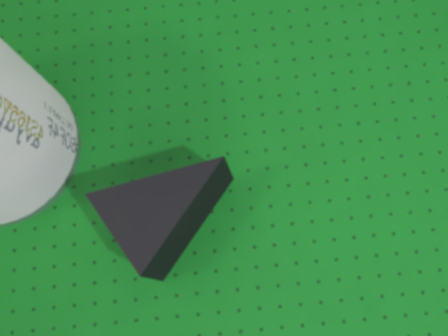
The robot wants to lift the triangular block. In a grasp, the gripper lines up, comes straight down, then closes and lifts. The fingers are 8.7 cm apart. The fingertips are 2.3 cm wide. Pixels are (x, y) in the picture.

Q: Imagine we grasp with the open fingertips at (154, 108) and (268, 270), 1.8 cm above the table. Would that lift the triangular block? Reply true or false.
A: true
